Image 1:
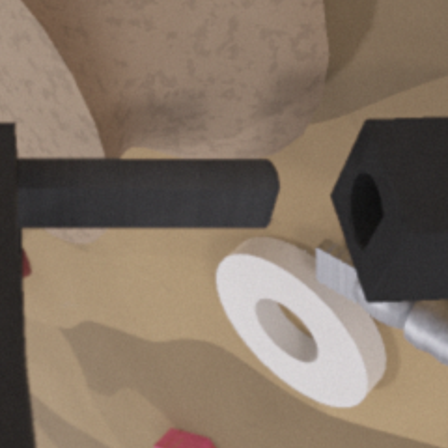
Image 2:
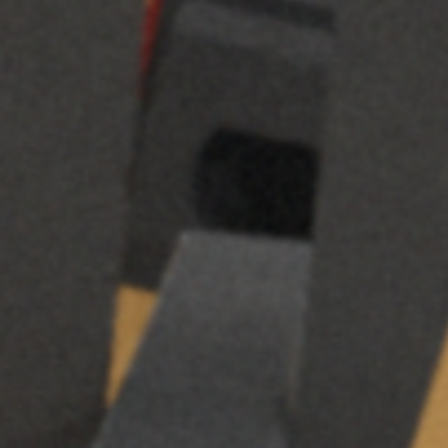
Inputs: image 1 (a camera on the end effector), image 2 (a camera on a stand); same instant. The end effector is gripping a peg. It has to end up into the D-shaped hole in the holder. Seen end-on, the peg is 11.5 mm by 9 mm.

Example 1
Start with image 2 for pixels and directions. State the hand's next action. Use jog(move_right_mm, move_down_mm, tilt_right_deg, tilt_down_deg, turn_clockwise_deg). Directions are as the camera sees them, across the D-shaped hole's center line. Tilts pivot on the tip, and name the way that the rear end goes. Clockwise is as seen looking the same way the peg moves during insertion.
jog(0.8, -4.1, 1, -2, 8)
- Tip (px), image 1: (271,194)
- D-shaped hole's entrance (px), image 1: (364,211)
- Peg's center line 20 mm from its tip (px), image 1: (149,193)
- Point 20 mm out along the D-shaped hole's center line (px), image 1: (241,217)
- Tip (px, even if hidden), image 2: (249,277)
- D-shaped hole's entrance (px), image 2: (270,188)
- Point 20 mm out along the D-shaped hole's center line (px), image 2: (258,238)
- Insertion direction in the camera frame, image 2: [0.13, -0.20, 0.97]
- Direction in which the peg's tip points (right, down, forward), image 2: [0.16, -0.23, 0.96]
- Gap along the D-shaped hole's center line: 14.1 mm
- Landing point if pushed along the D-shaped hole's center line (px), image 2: (259,240)
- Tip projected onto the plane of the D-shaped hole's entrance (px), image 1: (356,190)

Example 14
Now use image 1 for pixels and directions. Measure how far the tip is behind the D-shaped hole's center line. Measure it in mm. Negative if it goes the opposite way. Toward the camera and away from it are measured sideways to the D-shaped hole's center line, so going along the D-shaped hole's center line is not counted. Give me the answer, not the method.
2.3

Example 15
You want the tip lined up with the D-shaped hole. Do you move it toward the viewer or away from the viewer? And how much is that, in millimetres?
2.3 mm toward
